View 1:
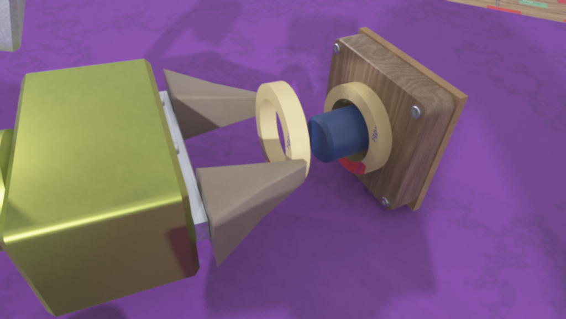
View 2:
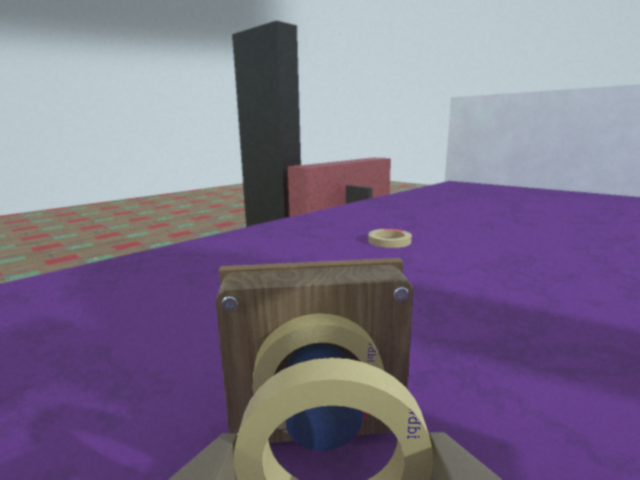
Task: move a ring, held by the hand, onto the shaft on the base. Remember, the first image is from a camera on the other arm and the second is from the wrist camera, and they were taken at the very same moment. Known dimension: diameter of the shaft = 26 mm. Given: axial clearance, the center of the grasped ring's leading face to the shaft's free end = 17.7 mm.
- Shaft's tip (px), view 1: [316, 140]
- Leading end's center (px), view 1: [289, 132]
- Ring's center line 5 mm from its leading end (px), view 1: [279, 134]
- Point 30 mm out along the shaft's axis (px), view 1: [265, 156]
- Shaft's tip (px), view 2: [325, 424]
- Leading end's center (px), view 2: [332, 437]
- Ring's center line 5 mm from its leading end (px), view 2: [332, 452]
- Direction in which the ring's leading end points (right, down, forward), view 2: [0.02, -0.28, 0.96]
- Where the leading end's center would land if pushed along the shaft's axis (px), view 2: [325, 394]
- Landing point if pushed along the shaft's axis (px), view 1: [319, 123]
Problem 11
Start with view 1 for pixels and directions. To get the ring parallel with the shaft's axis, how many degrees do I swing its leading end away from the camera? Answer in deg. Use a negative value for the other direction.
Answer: 5
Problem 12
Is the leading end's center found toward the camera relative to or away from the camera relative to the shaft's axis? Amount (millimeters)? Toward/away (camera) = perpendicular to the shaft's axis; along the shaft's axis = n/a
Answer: Toward, 8.2 mm
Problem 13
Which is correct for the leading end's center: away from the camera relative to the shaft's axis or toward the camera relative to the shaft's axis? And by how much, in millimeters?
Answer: Toward, 8.2 mm
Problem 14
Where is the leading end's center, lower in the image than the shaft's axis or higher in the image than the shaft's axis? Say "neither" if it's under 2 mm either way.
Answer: Higher
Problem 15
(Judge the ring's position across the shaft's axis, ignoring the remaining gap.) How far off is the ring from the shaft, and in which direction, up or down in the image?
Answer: 8.0 mm up
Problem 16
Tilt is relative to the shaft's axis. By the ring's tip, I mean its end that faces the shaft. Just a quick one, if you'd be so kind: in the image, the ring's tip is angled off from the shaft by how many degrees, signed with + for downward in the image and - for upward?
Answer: +5°
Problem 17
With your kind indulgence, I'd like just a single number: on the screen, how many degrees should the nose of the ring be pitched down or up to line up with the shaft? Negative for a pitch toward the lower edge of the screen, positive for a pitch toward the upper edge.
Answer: +5°
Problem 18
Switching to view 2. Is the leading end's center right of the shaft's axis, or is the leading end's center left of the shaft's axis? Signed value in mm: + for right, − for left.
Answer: 1.5
